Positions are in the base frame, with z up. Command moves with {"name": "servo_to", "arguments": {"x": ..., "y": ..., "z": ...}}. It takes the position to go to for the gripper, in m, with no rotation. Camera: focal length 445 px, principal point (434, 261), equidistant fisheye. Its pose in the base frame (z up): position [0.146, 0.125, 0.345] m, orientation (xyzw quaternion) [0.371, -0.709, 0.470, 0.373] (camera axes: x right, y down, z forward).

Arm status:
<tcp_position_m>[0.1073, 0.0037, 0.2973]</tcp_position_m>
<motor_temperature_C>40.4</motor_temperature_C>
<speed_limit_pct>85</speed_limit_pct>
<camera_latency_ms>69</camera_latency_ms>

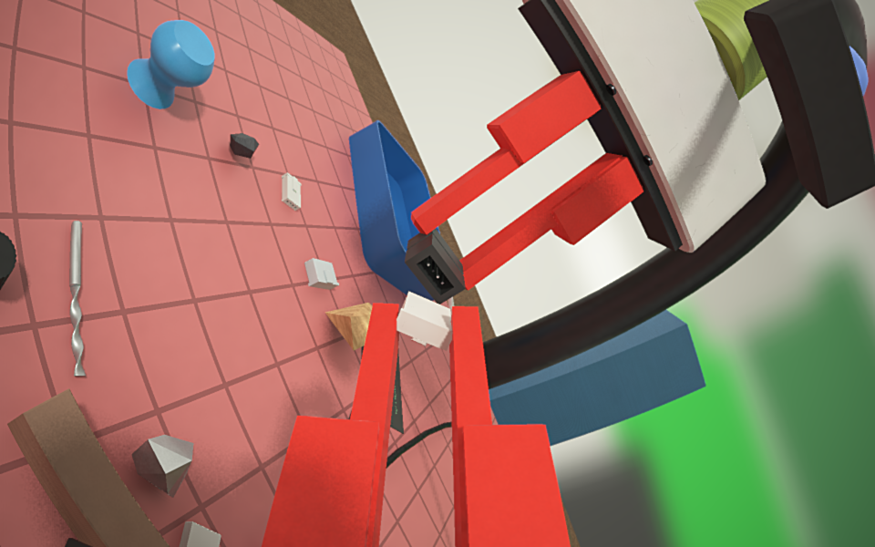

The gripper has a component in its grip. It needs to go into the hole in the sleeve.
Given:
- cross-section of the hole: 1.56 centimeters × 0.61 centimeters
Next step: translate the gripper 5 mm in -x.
{"name": "servo_to", "arguments": {"x": 0.1023, "y": 0.0037, "z": 0.2973}}
